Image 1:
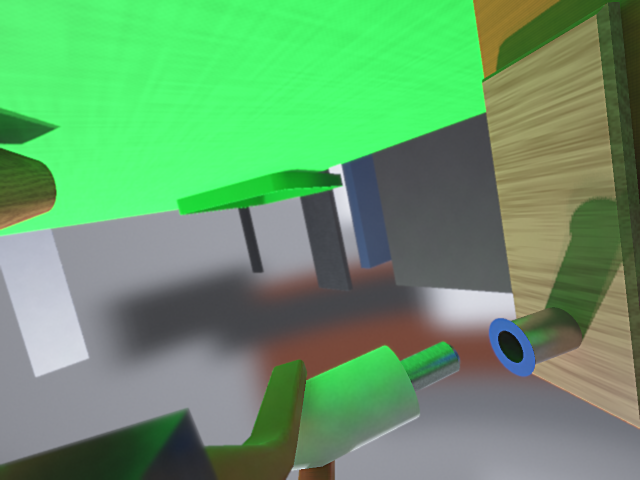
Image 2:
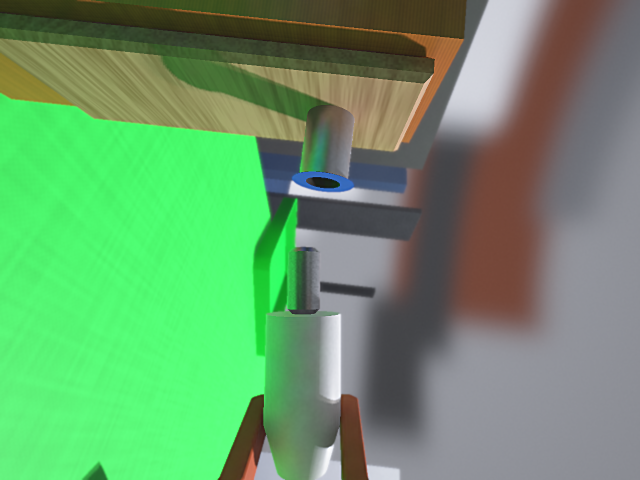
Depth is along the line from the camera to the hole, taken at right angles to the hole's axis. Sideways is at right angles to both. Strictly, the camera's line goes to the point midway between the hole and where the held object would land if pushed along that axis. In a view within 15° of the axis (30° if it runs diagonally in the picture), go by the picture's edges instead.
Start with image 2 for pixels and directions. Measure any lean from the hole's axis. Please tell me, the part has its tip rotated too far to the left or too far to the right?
Too far to the left.
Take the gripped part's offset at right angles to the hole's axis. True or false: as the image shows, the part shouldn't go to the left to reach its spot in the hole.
True
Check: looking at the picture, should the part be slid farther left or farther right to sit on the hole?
Farther right
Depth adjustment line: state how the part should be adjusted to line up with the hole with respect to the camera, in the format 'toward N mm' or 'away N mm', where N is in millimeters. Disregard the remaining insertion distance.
toward 1 mm
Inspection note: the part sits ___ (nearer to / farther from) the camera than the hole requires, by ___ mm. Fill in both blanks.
Farther from, 1 mm
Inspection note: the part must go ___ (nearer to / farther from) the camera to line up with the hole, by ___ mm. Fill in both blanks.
Nearer to, 1 mm
